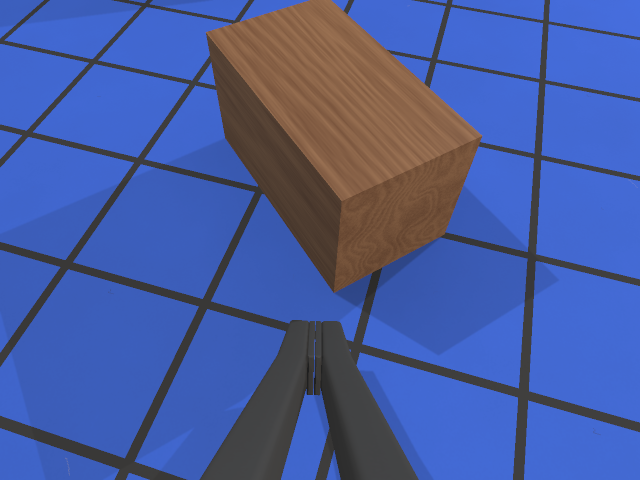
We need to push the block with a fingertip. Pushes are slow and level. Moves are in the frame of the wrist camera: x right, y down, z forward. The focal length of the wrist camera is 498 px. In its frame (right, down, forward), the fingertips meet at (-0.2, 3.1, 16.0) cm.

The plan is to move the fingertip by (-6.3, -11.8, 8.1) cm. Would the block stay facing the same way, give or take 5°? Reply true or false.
true
